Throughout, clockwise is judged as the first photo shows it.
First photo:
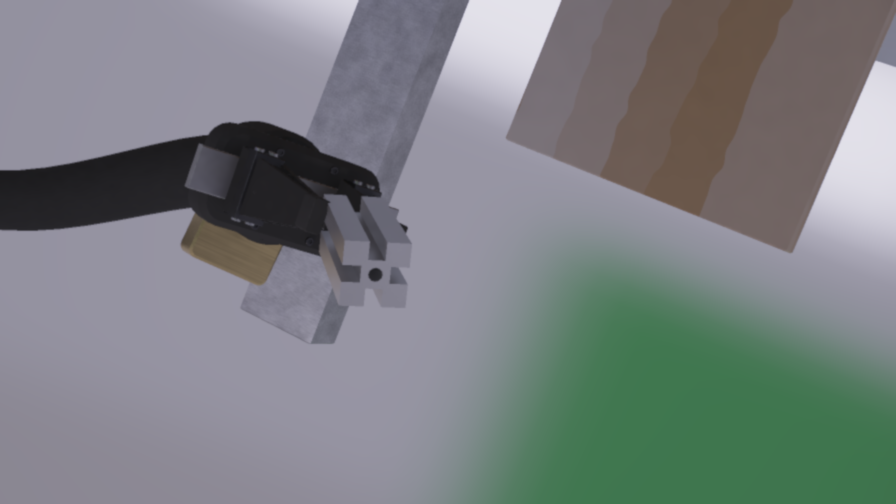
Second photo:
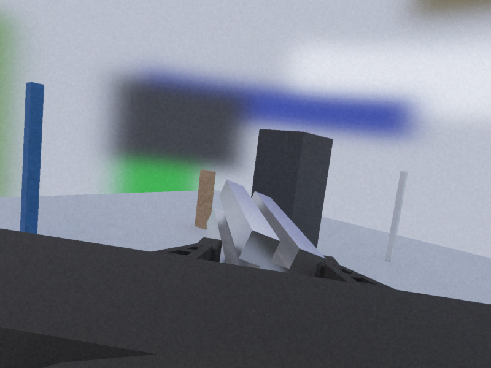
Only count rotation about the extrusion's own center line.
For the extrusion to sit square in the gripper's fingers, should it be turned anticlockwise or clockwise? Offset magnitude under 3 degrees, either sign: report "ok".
clockwise
